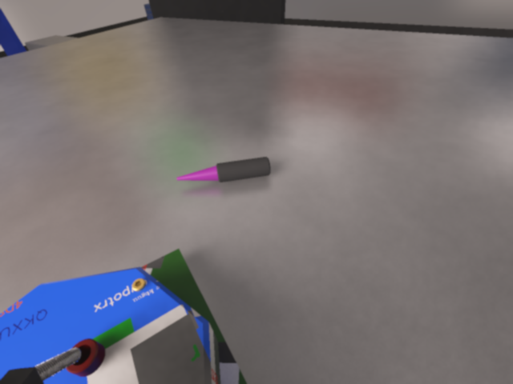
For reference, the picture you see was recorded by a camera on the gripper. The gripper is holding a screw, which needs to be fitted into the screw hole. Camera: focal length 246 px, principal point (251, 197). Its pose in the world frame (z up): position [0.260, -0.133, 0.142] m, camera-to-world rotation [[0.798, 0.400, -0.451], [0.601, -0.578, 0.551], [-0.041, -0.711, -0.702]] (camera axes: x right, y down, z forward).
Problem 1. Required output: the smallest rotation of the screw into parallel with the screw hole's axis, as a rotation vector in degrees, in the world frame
[-24, -20, 0]
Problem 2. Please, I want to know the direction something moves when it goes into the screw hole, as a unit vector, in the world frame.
[0.00, 0.00, -1.00]
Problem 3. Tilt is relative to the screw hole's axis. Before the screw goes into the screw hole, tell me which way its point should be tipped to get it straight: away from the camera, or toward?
Toward
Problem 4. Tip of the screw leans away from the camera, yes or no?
Yes
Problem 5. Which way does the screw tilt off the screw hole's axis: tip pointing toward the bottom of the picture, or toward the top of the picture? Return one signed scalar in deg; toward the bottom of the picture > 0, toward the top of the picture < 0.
-28
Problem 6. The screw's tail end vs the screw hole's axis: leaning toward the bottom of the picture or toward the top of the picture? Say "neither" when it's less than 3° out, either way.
down
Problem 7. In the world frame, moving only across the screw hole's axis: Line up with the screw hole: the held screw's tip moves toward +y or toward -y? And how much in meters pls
0.0005 m +y
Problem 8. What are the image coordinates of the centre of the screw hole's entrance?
(81, 354)
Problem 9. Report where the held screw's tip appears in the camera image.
(74, 355)
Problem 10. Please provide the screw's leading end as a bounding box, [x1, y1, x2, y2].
[67, 347, 81, 362]
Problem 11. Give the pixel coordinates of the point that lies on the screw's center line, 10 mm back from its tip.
(45, 370)
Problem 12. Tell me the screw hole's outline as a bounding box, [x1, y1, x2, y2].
[71, 344, 91, 365]
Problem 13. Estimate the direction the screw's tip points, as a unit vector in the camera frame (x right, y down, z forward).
[0.00, 0.25, 0.97]
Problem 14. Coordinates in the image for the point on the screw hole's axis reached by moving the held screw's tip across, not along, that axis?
(75, 351)
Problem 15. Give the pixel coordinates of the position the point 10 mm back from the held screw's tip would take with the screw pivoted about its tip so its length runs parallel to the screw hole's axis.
(53, 344)
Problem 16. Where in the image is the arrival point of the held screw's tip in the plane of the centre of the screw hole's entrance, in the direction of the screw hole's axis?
(80, 357)
